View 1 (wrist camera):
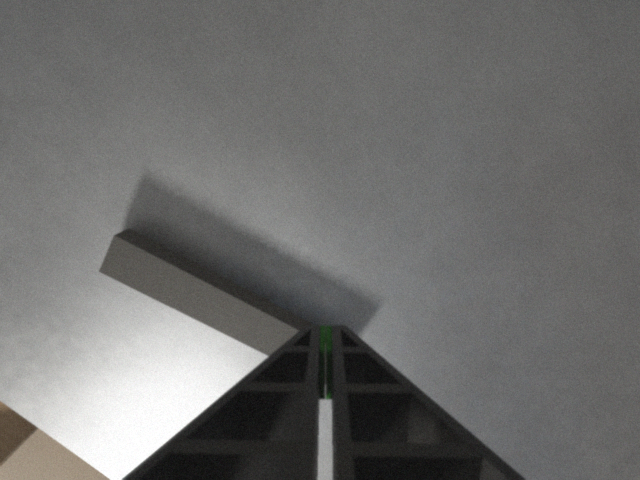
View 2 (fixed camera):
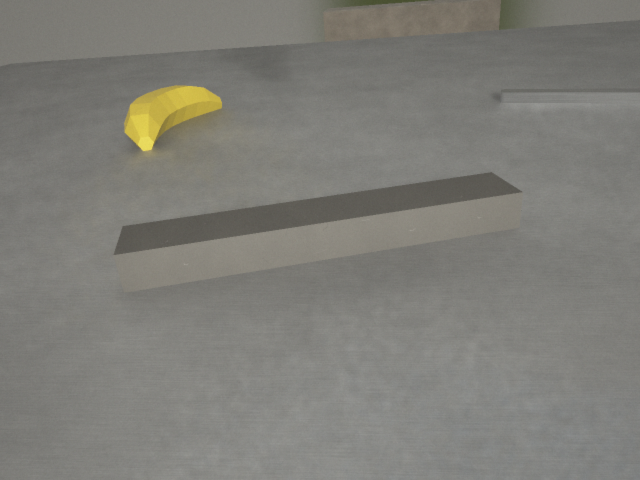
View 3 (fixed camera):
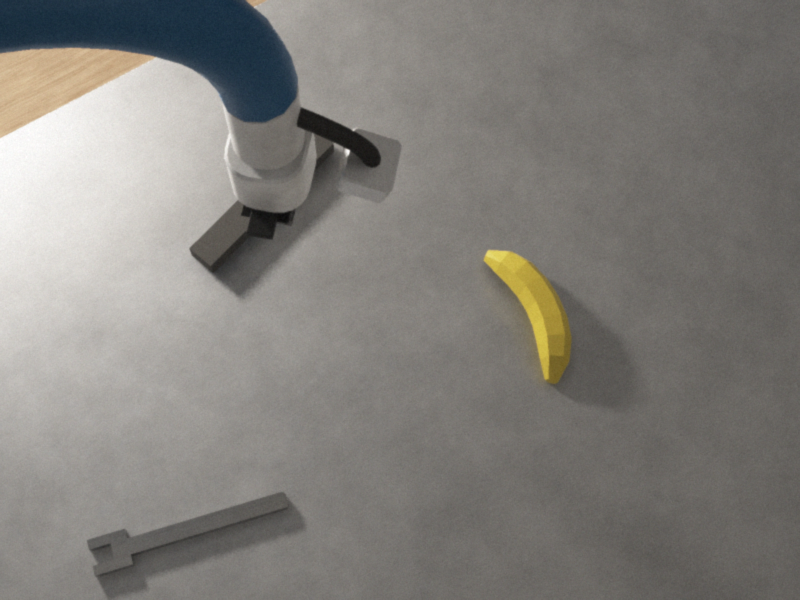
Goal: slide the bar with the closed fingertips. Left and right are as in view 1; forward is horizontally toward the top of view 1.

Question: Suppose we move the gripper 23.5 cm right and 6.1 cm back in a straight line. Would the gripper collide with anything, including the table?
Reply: No.
